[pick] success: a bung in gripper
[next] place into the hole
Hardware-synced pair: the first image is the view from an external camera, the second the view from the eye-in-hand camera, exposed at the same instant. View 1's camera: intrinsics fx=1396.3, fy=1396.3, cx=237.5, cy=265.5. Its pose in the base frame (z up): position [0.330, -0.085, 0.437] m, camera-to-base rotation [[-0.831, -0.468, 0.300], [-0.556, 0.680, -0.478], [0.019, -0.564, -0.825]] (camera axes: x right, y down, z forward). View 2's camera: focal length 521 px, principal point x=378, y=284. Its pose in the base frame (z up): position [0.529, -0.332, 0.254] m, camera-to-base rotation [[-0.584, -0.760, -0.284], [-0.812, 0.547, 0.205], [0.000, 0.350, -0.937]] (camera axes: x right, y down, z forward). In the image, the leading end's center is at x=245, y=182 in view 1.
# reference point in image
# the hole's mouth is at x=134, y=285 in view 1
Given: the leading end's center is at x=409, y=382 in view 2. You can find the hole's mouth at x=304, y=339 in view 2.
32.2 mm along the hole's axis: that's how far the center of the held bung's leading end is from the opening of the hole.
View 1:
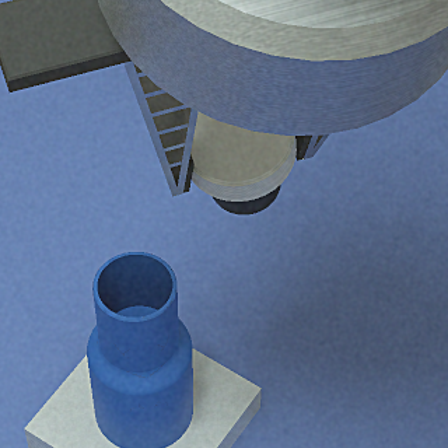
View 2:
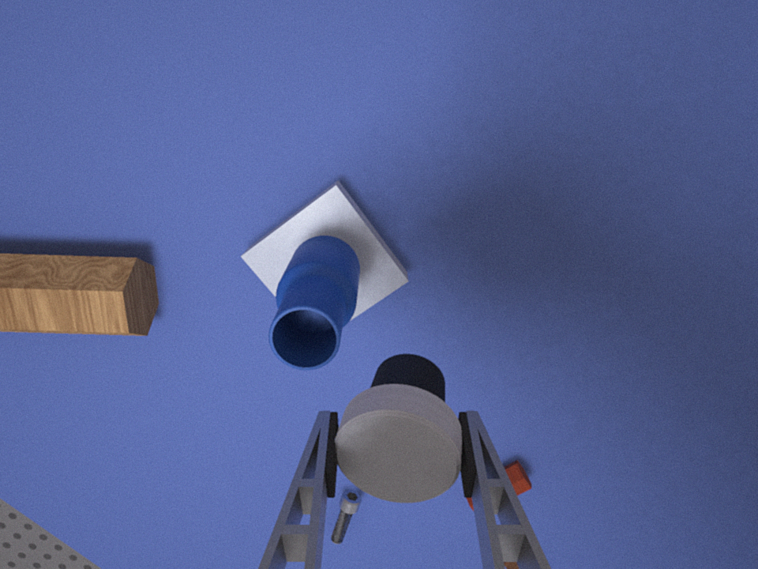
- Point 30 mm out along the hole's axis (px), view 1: x=130, y=226
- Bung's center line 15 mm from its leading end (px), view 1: x=240, y=158
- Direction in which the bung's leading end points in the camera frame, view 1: [0.08, 0.39, 0.92]
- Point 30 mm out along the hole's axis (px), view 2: x=290, y=384
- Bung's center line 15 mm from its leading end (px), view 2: x=403, y=418
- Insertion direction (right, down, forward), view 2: [0.00, -0.35, 0.94]
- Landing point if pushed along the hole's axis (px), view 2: x=404, y=333
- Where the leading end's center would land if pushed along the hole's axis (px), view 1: x=242, y=247

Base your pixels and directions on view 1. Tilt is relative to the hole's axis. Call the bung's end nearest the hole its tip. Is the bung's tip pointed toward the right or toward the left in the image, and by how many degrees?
Toward the right, 6°

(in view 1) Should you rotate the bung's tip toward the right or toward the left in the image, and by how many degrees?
Toward the left, 6°

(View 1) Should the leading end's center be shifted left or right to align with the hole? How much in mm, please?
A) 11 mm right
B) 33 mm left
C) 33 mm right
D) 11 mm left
B

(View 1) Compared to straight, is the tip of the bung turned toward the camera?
No

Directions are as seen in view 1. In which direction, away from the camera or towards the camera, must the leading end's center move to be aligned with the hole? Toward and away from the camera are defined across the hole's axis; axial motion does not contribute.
Towards

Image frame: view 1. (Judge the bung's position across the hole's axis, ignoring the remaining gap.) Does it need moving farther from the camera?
No.

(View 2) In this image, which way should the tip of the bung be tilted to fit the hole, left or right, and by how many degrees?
Left, 9 degrees

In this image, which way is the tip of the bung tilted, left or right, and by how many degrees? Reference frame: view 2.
Right, 9 degrees
